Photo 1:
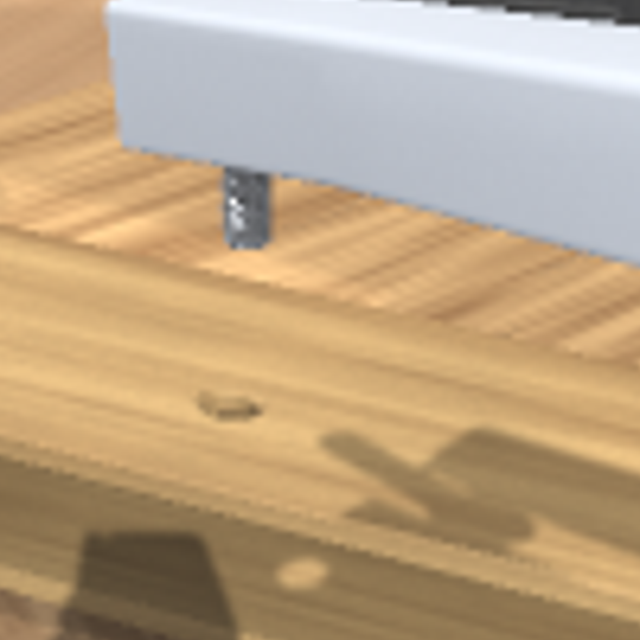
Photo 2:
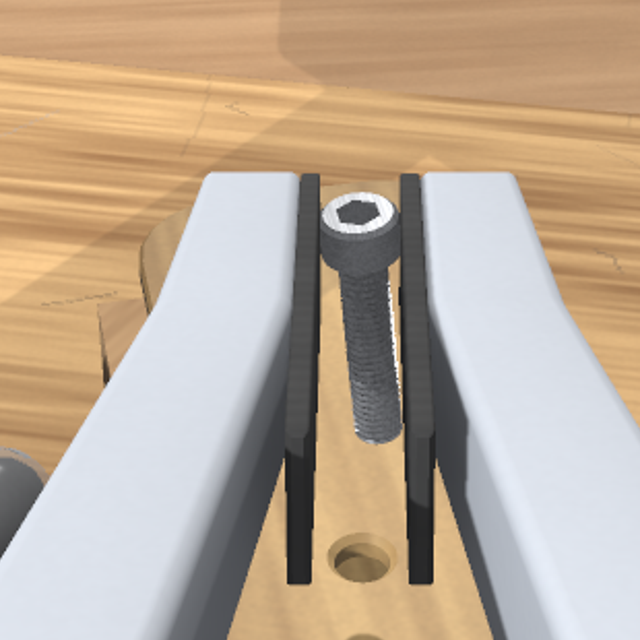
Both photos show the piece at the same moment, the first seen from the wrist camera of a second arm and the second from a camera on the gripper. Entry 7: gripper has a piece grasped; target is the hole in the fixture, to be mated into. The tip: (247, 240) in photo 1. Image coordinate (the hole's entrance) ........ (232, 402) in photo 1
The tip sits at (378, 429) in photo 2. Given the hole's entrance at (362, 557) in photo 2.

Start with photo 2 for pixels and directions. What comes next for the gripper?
Tilt the piece's back end 4 degrees right, pivoting on its tip. Move the piece 1.3 mm left. Then push it straight in.
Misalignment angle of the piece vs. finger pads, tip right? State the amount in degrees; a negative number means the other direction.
4
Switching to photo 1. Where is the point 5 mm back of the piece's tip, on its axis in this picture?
(246, 183)
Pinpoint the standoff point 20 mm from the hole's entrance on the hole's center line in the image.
(241, 175)
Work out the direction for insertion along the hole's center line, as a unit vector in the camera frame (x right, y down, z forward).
[0.00, 0.86, 0.52]
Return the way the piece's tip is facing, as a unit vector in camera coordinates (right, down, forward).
[0.05, 0.82, 0.57]
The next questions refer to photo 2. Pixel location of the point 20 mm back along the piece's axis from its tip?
(359, 227)
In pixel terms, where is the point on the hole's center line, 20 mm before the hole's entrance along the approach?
(362, 372)
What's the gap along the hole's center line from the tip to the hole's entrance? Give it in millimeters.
14.0 mm
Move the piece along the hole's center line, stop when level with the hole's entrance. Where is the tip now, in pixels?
(377, 556)
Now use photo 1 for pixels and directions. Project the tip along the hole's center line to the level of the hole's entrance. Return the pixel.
(241, 396)
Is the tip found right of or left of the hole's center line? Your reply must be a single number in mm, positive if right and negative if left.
0.7
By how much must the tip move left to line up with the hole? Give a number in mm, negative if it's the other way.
0.7
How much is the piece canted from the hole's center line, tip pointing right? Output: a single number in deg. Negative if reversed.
3
